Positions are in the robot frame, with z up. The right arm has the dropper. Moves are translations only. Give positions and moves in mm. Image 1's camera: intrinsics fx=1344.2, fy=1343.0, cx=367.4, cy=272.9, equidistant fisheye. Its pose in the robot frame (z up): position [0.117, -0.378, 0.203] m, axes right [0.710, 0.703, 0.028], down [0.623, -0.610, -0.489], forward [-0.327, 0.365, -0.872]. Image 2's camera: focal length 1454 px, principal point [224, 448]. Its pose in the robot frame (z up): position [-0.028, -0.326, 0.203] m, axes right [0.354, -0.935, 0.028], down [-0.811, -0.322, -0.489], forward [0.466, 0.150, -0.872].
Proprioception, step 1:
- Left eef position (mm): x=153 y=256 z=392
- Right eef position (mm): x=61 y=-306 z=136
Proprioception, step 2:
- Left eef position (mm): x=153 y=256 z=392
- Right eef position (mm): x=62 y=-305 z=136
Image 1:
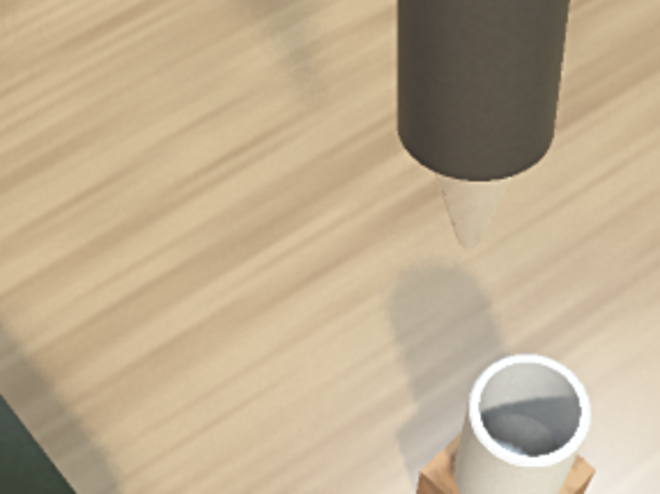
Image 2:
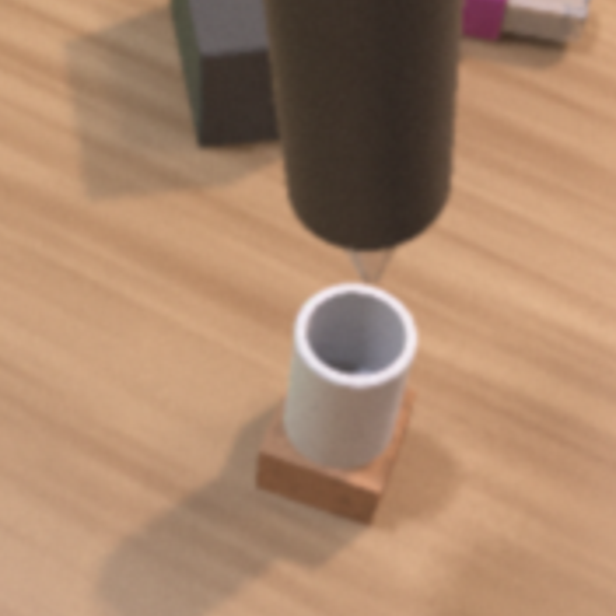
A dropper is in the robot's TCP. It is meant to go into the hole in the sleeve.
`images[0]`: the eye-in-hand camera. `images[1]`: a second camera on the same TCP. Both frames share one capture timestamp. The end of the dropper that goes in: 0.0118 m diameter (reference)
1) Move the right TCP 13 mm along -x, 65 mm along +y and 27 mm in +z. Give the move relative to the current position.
x=-13 y=65 z=27
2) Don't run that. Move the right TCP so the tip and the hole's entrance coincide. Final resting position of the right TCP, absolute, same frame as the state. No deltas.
x=75 y=-302 z=104
